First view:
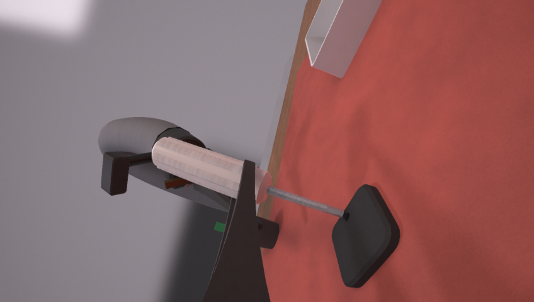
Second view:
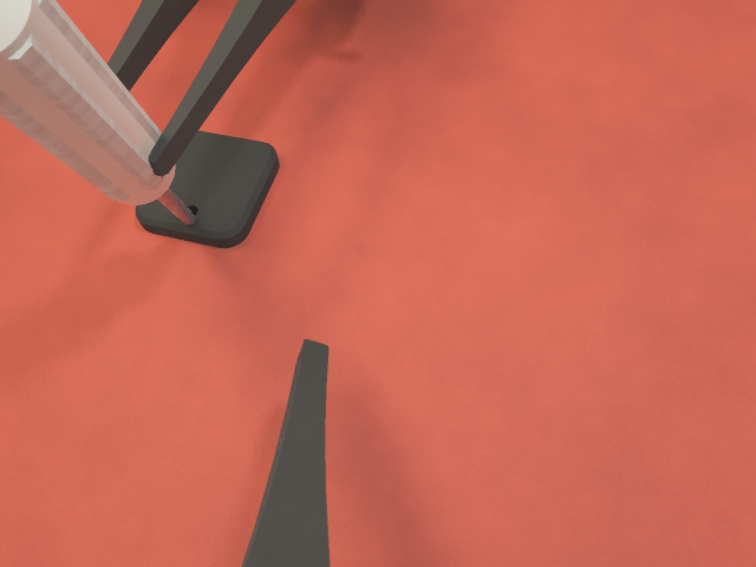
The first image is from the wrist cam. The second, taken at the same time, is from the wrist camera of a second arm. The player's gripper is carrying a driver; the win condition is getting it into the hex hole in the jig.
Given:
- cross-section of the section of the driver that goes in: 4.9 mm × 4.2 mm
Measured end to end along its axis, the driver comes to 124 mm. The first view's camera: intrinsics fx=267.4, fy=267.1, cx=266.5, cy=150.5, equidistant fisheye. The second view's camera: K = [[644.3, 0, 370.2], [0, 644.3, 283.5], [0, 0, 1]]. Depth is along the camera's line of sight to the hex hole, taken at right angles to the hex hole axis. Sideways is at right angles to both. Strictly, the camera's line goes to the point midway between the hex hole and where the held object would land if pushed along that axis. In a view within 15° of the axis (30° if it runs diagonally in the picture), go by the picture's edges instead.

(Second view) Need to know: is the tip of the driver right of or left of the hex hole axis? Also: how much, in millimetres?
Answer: Left, 1.8 mm
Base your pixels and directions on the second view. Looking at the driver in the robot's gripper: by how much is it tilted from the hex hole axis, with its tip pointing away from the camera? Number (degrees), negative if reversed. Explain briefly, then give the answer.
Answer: If it were straight, the driver would be seen about 41° from end-on
It's seen about 22° from end-on
Its rear end leans 41 - 22 = 19° toward the camera, so its tip points away from the camera
=> 19
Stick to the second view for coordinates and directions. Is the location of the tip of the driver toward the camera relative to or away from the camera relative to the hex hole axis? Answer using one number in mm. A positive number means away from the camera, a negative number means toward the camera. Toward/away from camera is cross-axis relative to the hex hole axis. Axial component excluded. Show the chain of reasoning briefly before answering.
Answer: The second view: tip at (189, 218), hex hole at (191, 211)
The first view: tip at (343, 213), hex hole at (347, 216)
Let g be the gap along the axis, d the offset away from the second view's camera, and s the offset to the right in the second view
s ≈ -1.8 mm
In the second view it looks -2.0 mm out along the axis: 0.67 g + 0.74 d = -2.0
In the first view it looks 2.5 mm out along the axis: 0.87 g - 0.48 d - 0.1 s = 2.5
Solving: g = 0.8 mm, d = -3.4 mm
=> -3.4
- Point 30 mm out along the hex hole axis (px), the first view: (297, 203)
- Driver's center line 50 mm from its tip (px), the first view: (260, 187)
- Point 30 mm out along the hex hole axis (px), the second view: (160, 151)
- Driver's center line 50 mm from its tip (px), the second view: (135, 166)
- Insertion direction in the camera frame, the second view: [0.08, 0.51, 0.86]
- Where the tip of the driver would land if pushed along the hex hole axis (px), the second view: (189, 220)
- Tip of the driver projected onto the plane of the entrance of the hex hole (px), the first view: (344, 214)
